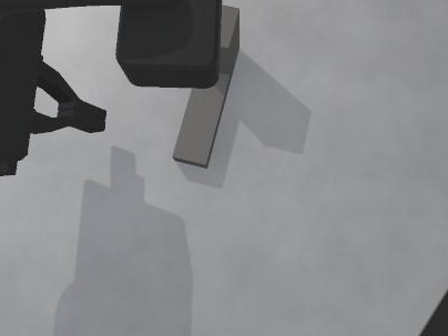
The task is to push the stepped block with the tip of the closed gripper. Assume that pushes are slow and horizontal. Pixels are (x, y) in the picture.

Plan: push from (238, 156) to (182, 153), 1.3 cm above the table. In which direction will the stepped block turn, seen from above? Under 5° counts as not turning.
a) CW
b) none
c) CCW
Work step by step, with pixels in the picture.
In the picture, it goes mostly left.
The center of mass is at (212, 72).
The push's line passes below the center of mass.
Pushing left, below the center of mass, turns it clockwise.
Answer: a
